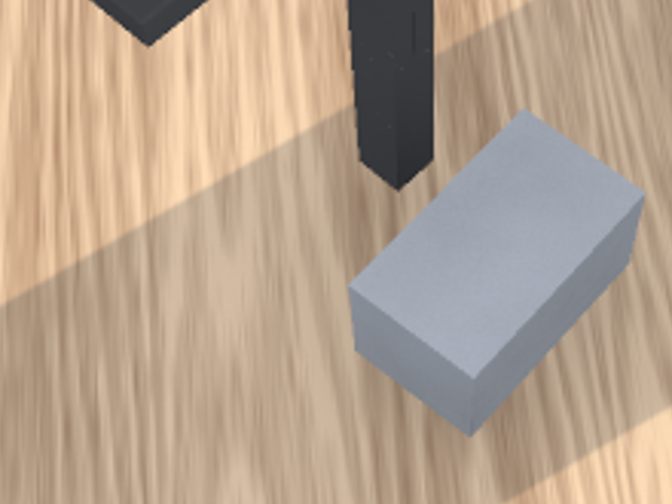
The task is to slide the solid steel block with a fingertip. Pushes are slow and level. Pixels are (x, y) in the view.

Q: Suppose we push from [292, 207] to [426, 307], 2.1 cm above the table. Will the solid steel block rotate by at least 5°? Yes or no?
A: Yes
